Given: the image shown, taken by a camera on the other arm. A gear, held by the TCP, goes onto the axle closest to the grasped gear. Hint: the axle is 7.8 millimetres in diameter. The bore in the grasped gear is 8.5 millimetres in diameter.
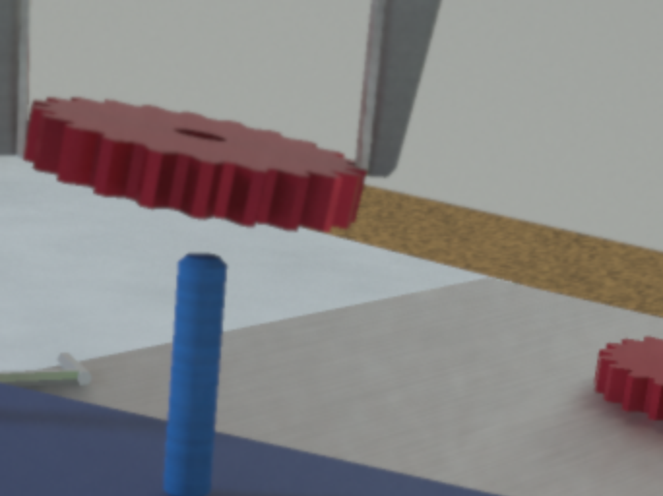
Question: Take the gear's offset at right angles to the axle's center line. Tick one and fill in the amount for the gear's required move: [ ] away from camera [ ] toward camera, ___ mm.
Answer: Toward camera, 9 mm
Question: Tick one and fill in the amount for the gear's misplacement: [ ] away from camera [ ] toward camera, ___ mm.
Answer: Away from camera, 9 mm
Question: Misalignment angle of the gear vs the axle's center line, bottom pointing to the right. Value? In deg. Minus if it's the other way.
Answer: -7
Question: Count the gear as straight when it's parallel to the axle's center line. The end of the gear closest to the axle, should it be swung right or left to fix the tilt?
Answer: It should be swung right.
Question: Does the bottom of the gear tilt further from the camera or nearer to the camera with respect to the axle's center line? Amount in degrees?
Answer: 0 degrees
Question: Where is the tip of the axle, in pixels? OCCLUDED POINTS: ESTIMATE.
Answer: (203, 256)
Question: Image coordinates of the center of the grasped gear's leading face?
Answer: (189, 187)
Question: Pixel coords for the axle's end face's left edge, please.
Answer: (186, 254)
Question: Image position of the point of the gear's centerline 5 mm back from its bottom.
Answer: (195, 155)
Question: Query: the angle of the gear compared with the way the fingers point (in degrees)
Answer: 7
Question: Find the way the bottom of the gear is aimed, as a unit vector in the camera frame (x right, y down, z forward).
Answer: [-0.19, 0.91, 0.36]
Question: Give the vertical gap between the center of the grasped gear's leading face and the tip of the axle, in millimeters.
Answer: 9
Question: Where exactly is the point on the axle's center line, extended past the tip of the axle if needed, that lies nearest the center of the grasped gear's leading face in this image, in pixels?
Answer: (207, 198)
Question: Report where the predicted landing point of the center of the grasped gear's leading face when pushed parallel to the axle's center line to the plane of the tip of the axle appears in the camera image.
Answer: (185, 243)
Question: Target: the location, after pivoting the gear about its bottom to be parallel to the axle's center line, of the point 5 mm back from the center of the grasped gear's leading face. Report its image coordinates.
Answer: (191, 155)
